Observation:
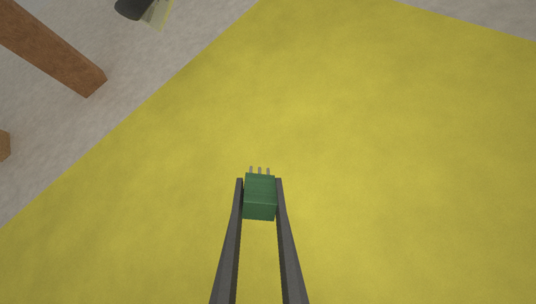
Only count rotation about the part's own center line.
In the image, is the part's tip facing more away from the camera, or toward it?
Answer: Away
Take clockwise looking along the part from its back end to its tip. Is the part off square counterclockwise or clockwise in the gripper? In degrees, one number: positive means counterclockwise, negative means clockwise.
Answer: -8
